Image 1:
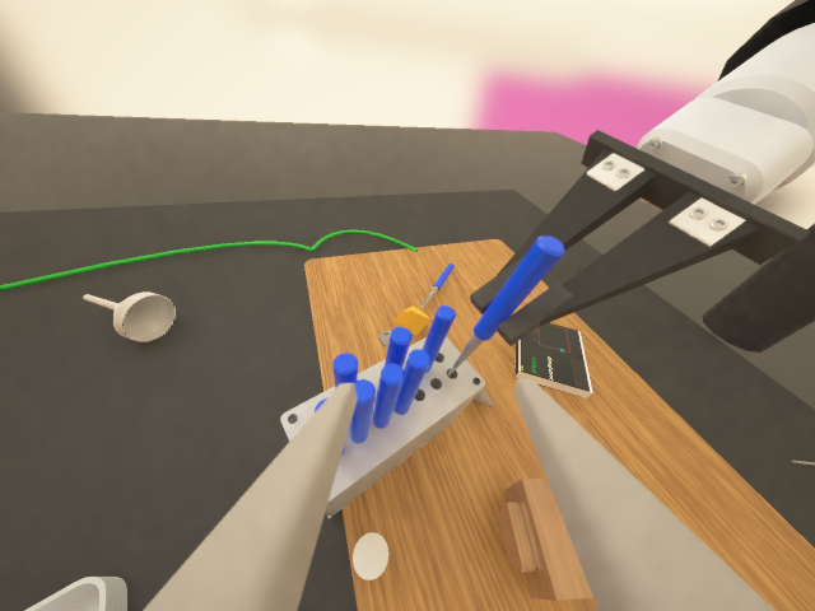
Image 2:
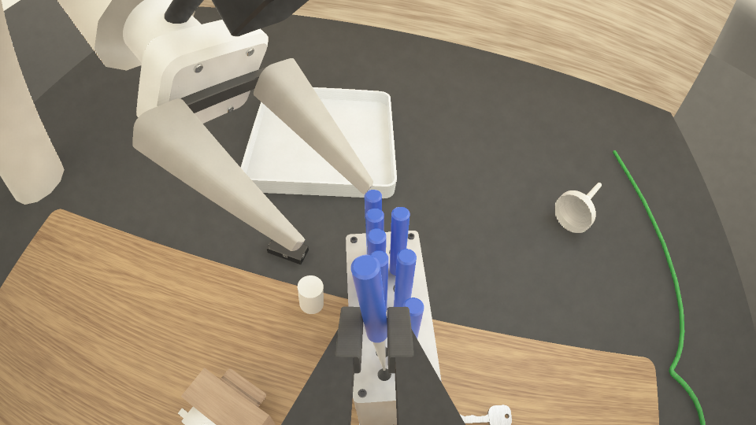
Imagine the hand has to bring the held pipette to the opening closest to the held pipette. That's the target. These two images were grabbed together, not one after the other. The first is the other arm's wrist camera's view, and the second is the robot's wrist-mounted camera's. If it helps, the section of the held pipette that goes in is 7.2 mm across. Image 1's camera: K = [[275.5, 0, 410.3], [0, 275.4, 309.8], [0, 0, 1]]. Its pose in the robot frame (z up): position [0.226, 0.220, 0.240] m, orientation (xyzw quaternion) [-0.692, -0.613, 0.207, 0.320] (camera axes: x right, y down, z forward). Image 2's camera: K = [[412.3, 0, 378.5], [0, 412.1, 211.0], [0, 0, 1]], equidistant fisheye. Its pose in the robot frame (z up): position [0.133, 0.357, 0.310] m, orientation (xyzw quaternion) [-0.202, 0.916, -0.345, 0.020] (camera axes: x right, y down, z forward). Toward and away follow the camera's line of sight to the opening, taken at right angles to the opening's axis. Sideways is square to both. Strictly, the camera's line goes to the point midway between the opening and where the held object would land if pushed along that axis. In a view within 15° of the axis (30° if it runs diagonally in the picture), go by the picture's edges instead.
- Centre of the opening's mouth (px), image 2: [384, 374]
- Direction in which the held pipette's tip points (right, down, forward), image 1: [-0.20, 0.58, 0.79]
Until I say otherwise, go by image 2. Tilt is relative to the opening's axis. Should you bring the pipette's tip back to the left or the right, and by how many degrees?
The left, 3.9°
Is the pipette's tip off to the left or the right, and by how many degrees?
The right, 3.9°
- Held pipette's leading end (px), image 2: [384, 369]
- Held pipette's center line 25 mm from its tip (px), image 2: [381, 355]
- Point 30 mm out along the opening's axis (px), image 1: [466, 350]
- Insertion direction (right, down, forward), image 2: [0.00, 0.64, 0.77]
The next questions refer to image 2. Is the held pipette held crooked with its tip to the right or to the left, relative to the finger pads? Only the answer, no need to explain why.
Right
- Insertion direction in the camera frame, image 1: [-0.17, 0.63, 0.76]
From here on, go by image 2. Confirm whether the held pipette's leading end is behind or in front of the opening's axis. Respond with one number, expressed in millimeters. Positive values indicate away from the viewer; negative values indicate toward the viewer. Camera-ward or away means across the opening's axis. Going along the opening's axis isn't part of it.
3
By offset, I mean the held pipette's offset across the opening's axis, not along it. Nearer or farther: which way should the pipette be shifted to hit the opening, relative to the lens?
Nearer
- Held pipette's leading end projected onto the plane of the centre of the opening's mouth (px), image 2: [384, 369]
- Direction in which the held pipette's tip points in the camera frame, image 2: [0.07, 0.64, 0.77]
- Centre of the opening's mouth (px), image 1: [452, 373]
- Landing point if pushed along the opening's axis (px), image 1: [448, 375]
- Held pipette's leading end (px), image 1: [448, 375]
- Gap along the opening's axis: 0 mm
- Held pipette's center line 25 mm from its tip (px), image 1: [461, 358]
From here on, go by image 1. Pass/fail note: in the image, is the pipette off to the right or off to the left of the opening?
Off to the left
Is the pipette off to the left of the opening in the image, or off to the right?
It's off to the left.
